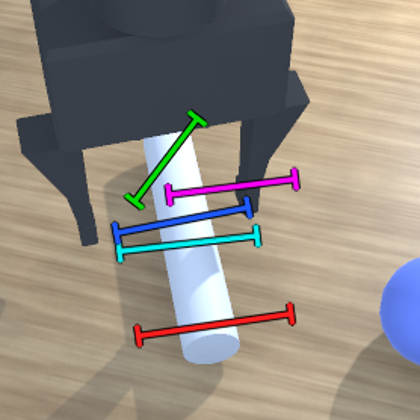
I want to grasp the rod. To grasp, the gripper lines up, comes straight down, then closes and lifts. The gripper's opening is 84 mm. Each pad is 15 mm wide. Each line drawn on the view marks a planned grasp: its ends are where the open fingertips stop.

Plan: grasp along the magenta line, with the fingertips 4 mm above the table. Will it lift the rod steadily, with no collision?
No
